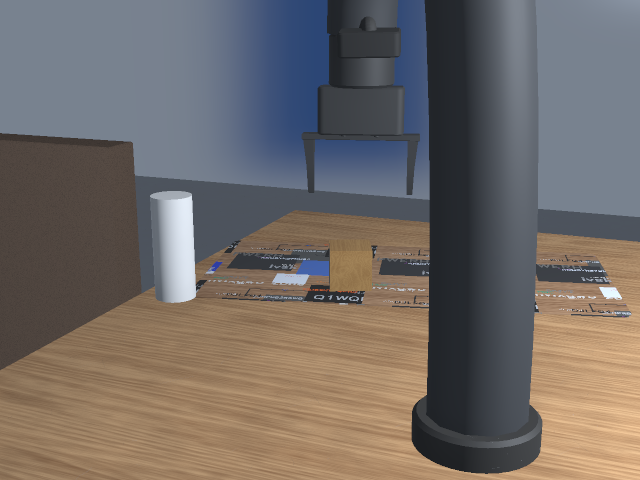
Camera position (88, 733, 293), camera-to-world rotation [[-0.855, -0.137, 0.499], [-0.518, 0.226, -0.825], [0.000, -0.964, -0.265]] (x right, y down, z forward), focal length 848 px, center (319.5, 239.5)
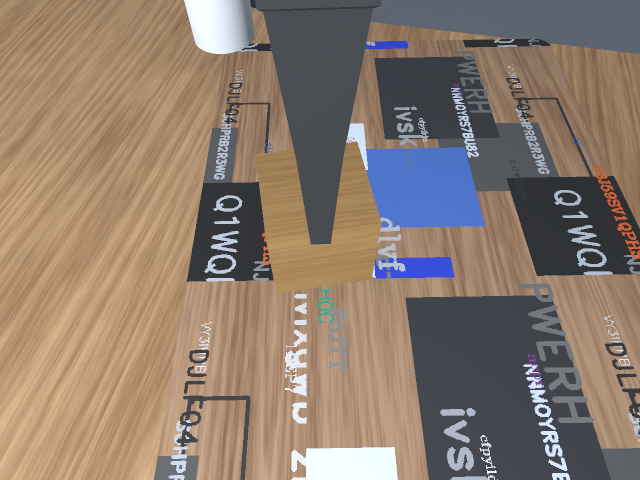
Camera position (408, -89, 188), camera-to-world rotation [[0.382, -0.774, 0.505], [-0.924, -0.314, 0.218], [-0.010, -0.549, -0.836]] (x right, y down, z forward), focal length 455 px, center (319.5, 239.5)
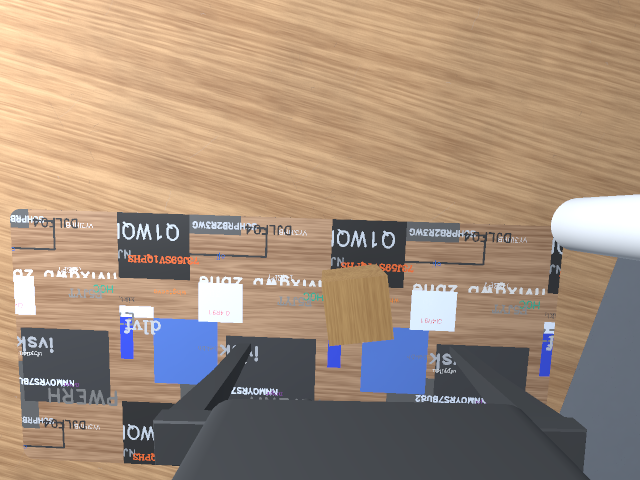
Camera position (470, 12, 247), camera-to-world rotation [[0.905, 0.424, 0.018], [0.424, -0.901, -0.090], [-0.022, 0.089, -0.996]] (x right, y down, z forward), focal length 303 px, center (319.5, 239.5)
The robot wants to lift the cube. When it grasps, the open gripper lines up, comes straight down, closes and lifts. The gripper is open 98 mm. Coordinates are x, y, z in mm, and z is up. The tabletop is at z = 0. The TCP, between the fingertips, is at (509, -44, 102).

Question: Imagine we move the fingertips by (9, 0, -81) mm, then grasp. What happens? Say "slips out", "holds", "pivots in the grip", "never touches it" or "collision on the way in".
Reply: holds

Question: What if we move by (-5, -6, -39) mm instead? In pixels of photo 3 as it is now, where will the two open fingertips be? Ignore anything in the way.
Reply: (255, 324) and (412, 326)

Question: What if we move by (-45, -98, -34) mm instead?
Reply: (137, 427) and (291, 431)

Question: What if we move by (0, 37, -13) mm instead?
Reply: (284, 276) and (472, 278)

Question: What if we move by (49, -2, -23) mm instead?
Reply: (336, 366) and (508, 369)

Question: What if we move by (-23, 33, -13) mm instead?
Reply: (242, 264) and (428, 265)

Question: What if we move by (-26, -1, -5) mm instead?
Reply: (206, 322) and (398, 325)

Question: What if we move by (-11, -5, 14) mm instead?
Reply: (216, 360) and (435, 364)
